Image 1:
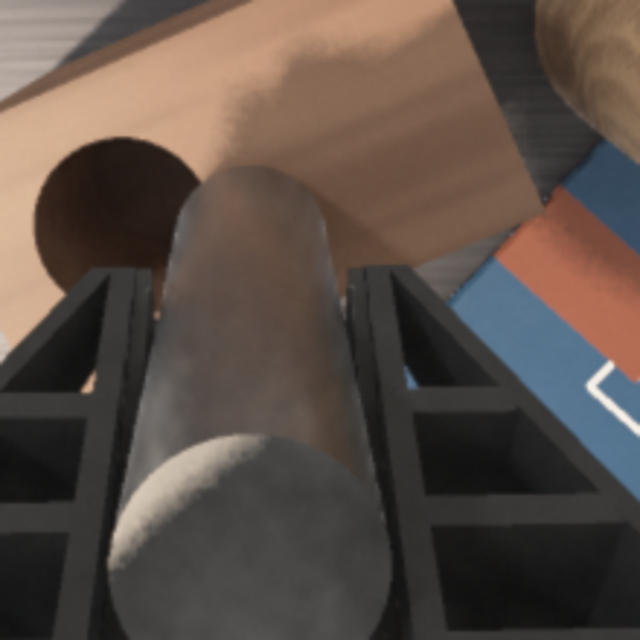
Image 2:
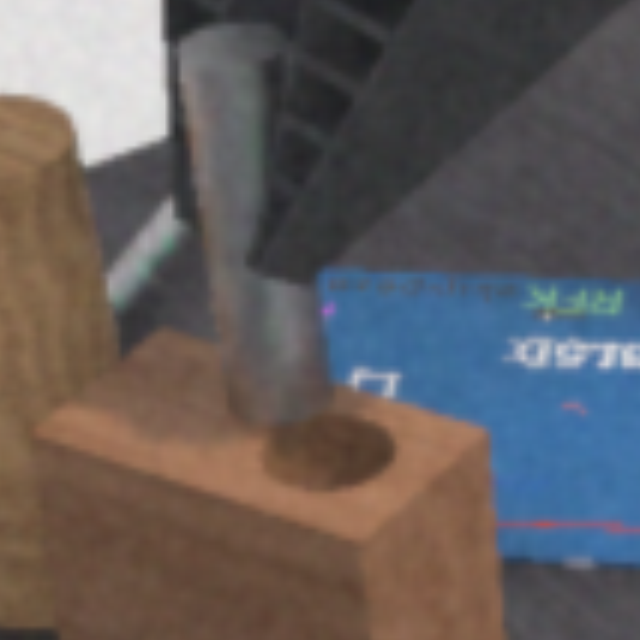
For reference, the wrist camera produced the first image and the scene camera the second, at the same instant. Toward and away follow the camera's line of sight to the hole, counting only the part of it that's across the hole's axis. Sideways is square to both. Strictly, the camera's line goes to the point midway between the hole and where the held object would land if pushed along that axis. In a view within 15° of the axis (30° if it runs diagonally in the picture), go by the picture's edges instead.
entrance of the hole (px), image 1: [123, 227]
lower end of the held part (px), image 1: [250, 238]
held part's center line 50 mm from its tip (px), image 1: [250, 525]
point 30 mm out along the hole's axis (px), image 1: [41, 344]
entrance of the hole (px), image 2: [328, 453]
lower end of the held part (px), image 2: [281, 399]
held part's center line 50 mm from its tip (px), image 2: [236, 73]
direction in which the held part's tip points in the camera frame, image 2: [0.08, 0.85, 0.53]
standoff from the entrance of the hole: 2 mm
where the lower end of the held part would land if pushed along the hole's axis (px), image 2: [282, 410]
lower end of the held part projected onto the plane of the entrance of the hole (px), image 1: [252, 233]
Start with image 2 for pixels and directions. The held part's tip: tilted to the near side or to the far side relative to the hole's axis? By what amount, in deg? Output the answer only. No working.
near side, 6 deg
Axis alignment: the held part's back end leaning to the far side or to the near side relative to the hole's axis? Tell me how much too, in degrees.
far side, 6 deg
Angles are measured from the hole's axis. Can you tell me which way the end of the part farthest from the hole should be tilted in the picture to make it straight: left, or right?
Right
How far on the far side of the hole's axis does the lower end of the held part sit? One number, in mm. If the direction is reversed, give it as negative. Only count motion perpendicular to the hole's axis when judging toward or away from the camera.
12
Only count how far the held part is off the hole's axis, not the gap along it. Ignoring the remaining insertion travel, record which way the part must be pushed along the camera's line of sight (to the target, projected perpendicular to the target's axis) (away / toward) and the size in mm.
Toward, 12 mm
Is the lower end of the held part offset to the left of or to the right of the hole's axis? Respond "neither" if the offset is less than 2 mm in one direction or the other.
left
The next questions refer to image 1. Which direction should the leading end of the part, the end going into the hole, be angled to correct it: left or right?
right
